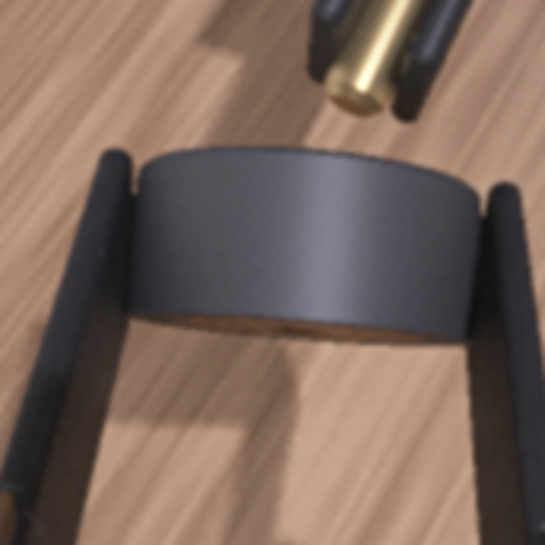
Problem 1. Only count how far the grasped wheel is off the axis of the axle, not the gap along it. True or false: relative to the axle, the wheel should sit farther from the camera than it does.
False
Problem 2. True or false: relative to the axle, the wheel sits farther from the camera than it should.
True
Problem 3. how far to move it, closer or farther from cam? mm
closer, 3.6 mm
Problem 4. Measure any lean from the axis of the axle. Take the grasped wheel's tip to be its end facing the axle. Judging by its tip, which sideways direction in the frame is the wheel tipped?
Left
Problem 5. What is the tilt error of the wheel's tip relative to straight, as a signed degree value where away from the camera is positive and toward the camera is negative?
-2°
